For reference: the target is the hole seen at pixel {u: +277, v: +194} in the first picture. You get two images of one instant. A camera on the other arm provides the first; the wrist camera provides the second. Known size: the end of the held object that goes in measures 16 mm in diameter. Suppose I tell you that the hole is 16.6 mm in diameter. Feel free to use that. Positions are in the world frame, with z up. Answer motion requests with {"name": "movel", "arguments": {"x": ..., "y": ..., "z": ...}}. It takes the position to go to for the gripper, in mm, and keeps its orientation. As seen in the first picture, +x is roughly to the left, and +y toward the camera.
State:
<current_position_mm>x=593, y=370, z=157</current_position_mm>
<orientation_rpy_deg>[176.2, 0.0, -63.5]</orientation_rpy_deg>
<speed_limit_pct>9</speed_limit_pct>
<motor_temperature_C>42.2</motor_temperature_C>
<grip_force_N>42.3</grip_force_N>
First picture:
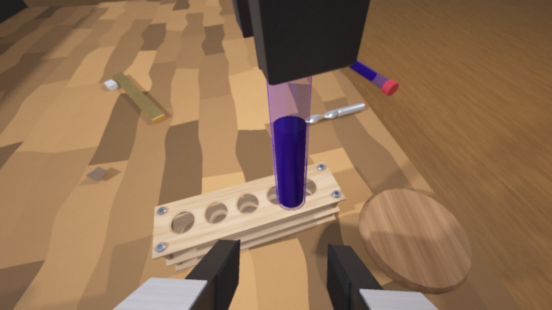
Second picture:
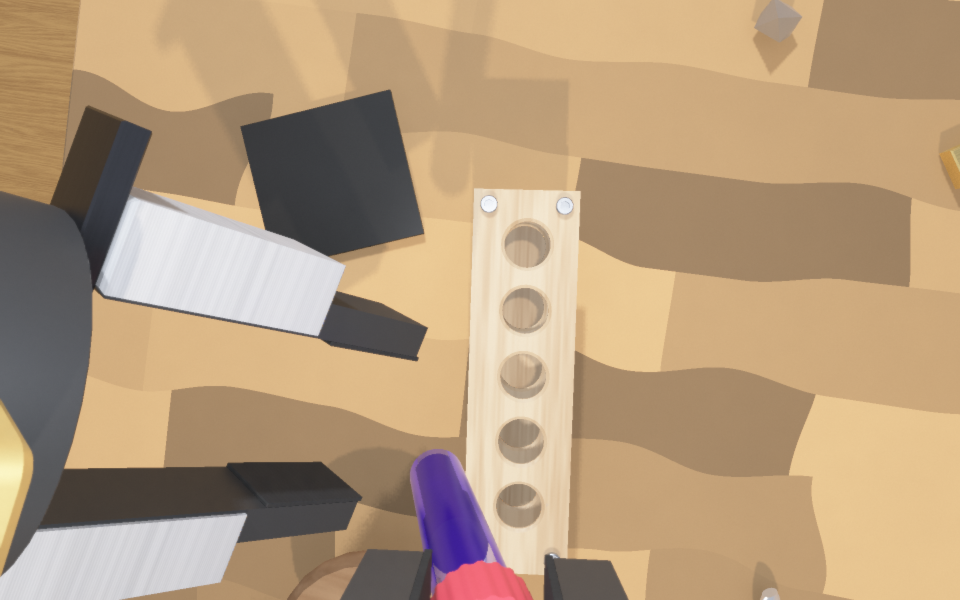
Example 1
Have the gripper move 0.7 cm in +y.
{"name": "movel", "arguments": {"x": 593, "y": 377, "z": 157}}
